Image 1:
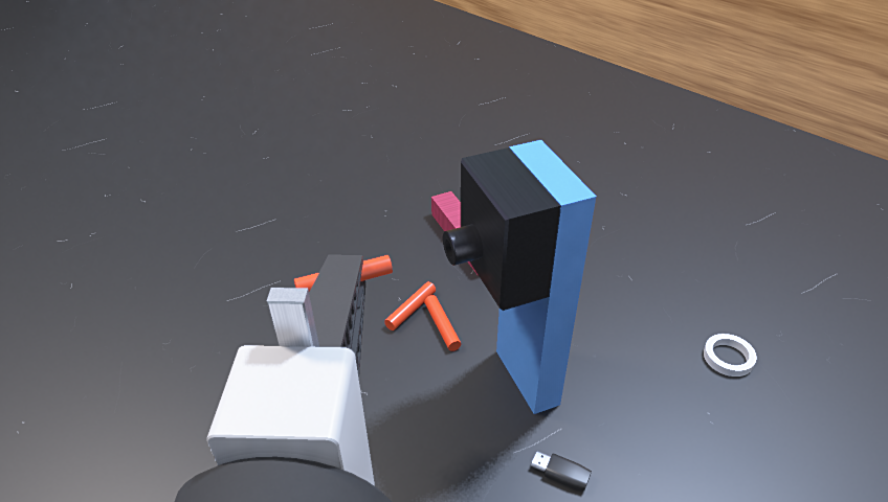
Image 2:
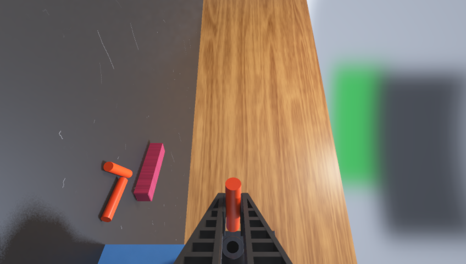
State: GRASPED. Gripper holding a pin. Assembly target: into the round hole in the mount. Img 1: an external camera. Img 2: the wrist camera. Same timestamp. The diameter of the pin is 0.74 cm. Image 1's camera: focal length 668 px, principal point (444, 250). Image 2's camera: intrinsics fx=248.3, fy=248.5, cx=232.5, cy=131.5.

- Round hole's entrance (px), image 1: (448, 248)
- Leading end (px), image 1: (389, 264)
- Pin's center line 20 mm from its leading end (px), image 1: (340, 277)
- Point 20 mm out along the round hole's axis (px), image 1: (402, 260)
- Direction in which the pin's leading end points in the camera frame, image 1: [0.93, -0.24, 0.28]
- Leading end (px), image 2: (232, 225)
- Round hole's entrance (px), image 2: (232, 247)
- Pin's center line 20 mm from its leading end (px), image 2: (233, 205)
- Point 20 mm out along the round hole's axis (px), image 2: (232, 230)
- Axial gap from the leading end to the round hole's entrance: 2.53 cm
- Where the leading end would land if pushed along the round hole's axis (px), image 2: (232, 246)
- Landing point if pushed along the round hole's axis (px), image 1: (448, 248)

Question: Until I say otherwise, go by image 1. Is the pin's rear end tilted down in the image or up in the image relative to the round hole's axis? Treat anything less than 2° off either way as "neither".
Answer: neither

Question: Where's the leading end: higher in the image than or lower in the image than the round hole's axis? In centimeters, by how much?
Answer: 0.00 cm

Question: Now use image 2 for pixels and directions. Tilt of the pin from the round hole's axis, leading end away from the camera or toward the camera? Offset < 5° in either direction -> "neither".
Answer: neither

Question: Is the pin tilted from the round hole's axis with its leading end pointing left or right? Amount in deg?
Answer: 0°
